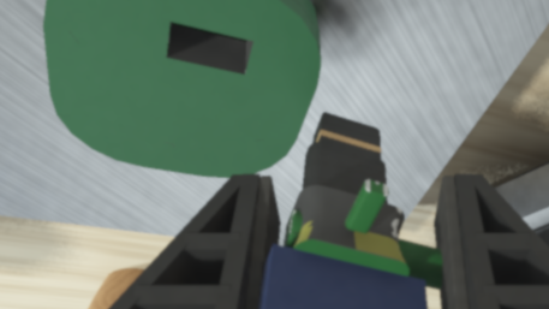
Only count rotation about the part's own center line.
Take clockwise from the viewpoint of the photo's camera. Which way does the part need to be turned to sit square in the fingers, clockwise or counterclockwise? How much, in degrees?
counterclockwise, 20.3°
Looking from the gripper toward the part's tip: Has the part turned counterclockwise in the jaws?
no
